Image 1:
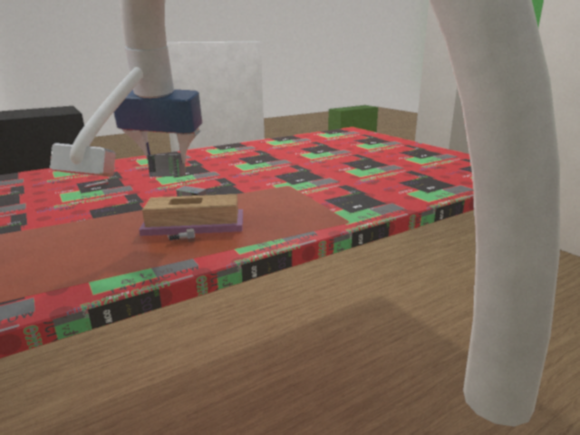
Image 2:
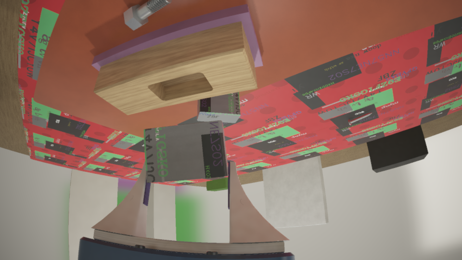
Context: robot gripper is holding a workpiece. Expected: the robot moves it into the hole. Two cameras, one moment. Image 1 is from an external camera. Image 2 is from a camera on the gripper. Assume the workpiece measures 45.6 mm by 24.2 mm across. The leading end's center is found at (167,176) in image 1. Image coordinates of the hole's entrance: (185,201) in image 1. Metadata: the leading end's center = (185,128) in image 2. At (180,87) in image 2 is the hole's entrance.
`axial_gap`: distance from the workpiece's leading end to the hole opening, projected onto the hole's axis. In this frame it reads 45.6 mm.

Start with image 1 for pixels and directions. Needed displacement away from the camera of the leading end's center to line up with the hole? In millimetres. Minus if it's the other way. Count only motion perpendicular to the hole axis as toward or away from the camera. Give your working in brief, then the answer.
Image 1: leading end at (167,176), hole at (185,201)
Image 2: leading end at (185,128), hole at (180,87)
Let g be the gap along the axis, d the offset away from image 1's camera, and s the offset to the right in image 1
s ≈ -21.0 mm
In image 1 it looks 37.3 mm out along the axis: 0.94 g + 0.33 d + 0.01 s = 37.3
In image 2 it looks 4.6 mm across the axis (right is positive): 0.66 d - 0.75 s = 4.6
Solving: g = 45.8 mm, d = -16.9 mm
=> 16.9

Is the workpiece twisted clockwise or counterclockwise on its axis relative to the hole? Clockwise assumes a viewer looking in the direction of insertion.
Clockwise

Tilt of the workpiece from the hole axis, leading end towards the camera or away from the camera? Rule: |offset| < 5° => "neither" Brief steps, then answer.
If it were straight, the workpiece would be seen about 74° from end-on
It's seen about 86° from end-on
Its rear end leans 86 - 74 = 12° away from the camera, so its leading end points towards the camera
=> Towards

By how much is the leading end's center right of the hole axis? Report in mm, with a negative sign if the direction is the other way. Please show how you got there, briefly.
Leading end at (167,176), hole at (185,201)
Gap along the axis ≈ 45.6 mm
Pushed straight in, it lands at (171,206)
Its miss has a component of 14.7 px left
Scale that way ≈ 0.7 px/mm
Offset = 14.7 / 0.7 = 21.0 mm
=> -21.0
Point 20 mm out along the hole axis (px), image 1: (184,188)
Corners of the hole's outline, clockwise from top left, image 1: (171,198), (203,197), (201,203), (167,205)
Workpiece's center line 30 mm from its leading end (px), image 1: (165,154)
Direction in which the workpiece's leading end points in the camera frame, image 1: [0.04, 0.98, 0.18]
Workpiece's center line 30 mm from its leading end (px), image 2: (189,179)
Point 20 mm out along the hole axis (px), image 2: (178,110)
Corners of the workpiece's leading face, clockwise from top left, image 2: (142,129), (221,119), (223,128), (156,135)
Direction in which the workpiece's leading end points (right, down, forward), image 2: [-0.12, -0.98, 0.18]
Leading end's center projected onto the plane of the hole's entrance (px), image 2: (188,67)
